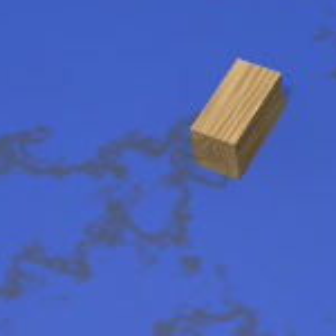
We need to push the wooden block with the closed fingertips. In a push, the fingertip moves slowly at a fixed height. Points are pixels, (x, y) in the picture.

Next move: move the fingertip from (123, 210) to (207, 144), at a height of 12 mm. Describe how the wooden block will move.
It slides along with almost no turn.
